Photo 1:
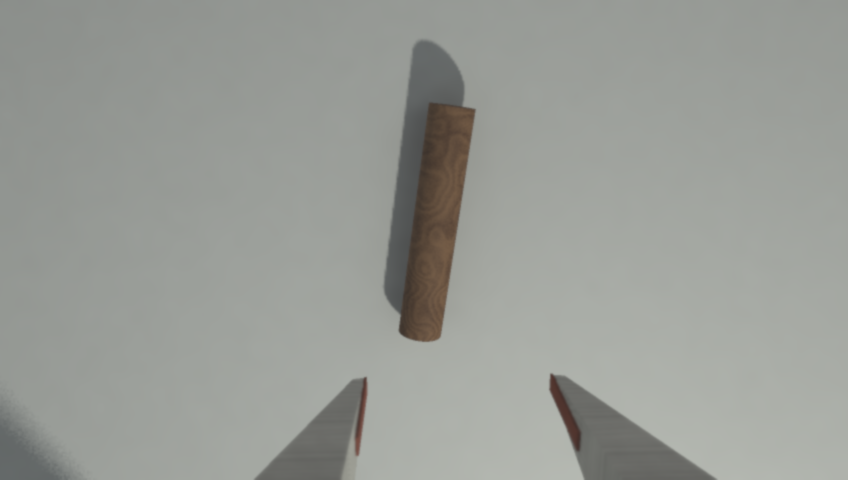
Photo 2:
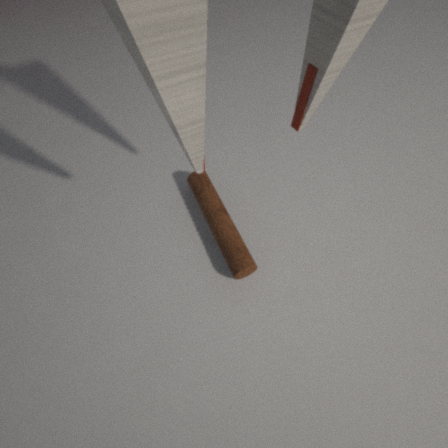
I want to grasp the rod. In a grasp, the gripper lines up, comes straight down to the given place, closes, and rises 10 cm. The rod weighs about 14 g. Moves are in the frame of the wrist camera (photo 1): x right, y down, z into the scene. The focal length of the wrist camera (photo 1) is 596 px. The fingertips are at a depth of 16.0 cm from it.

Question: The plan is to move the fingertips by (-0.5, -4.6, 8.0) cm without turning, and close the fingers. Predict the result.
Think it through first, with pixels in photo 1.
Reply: Open fingertips: (375, 222) and (496, 221)
Their height above the table: 0.6 cm
Way in: clear.
The fingers overlap it by 1.2 cm from their tips.
Width at the pads: 1.8 cm
Once gripped, the pads press on it about 5° from head-on.
Weight: about 14 g
Center of mass: (435, 224), 0.1 cm horizontally from the middle of where it's gripped
The pads can hold that.
Answer: It's held firmly, and lifts cleanly.
